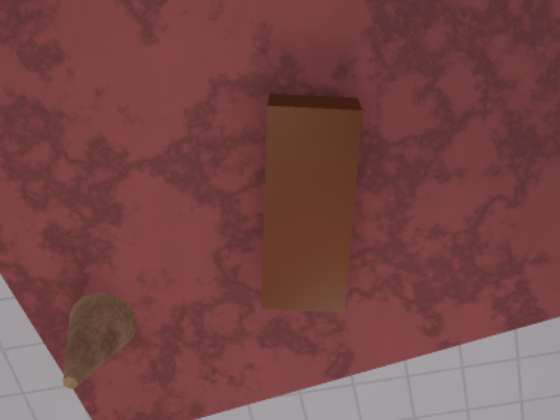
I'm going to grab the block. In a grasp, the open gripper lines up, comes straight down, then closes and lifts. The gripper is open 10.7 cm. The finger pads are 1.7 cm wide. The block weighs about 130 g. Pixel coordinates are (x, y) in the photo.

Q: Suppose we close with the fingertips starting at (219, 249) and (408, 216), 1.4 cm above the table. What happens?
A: It's held firmly, and lifts cleanly.
